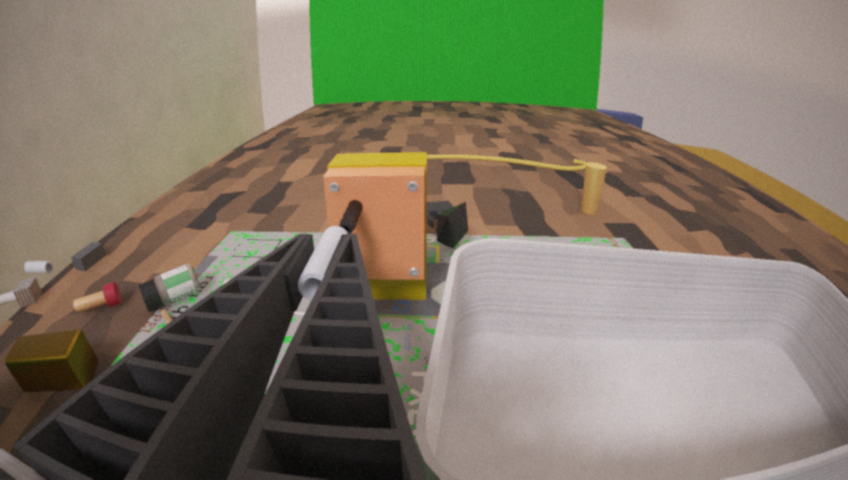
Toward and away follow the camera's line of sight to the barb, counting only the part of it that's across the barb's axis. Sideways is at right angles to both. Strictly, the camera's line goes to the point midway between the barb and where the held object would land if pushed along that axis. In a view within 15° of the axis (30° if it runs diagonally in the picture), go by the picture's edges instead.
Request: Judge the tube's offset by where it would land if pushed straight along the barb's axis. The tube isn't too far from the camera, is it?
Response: Yes, it is.
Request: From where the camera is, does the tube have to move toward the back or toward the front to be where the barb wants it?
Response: front
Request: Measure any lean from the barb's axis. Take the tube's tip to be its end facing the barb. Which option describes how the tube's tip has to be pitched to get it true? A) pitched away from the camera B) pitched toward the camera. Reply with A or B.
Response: B
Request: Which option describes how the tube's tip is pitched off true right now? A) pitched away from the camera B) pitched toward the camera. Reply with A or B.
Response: A
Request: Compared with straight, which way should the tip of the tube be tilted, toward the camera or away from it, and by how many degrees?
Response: Toward the camera, 2°
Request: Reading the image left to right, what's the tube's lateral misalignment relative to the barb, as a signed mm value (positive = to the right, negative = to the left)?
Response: -2 mm
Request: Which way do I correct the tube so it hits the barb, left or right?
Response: right
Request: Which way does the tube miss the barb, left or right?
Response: left
